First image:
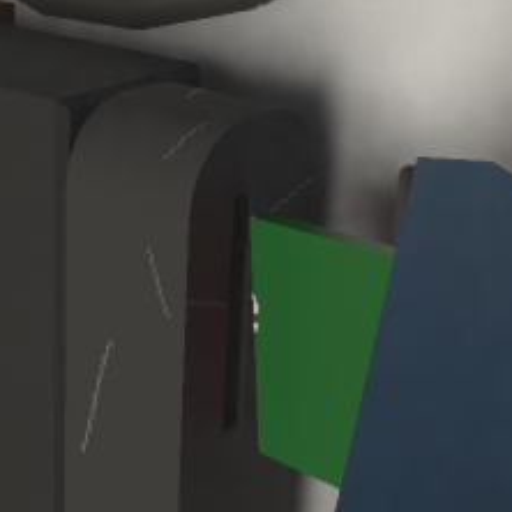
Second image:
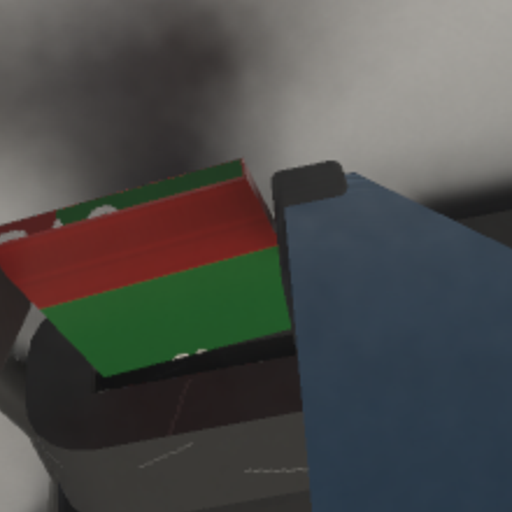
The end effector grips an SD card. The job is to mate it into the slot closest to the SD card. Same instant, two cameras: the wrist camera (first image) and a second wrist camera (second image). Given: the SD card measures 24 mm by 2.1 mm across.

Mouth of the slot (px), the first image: (238, 316)
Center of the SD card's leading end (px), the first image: (261, 334)
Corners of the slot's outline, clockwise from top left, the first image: (236, 200), (252, 193), (240, 423), (224, 434)
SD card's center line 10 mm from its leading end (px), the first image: (335, 361)
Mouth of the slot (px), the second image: (205, 358)
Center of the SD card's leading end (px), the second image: (210, 340)
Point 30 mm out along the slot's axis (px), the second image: (143, 162)
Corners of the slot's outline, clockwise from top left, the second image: (94, 368), (316, 326), (319, 347), (94, 389)
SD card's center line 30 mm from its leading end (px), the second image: (118, 214)
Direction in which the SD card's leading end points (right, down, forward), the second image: [0.26, 0.55, 0.79]
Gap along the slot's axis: 2.7 mm
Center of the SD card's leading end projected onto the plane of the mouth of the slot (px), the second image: (215, 356)
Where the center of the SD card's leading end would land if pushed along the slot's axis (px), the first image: (238, 326)

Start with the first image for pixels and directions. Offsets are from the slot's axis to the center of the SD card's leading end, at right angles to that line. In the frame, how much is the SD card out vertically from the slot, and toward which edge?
0.9 mm, toward the bottom edge

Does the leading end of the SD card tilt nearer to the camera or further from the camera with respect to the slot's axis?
Further

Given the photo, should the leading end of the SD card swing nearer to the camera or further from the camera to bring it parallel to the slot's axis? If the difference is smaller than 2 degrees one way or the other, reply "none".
Nearer

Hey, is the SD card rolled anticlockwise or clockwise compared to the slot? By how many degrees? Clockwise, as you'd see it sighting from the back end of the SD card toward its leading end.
Anticlockwise, 1 degree

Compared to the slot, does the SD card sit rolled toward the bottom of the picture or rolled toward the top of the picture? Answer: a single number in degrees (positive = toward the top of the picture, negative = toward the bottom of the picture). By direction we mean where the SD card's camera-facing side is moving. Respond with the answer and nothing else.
-1
